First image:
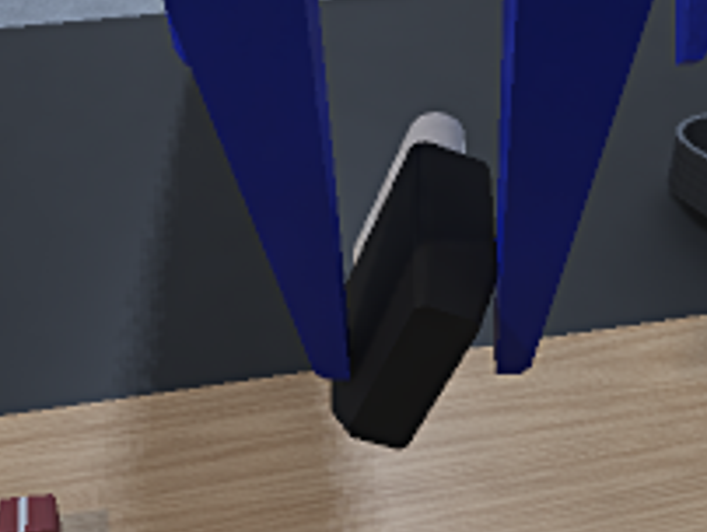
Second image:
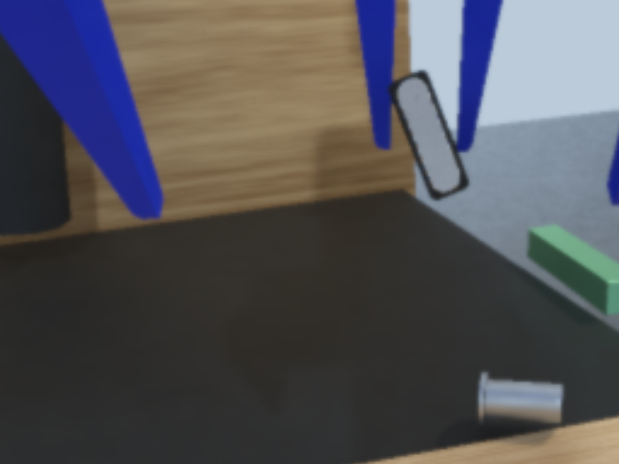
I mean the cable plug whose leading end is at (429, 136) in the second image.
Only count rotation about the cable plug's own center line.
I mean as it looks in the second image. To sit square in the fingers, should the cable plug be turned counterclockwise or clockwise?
clockwise
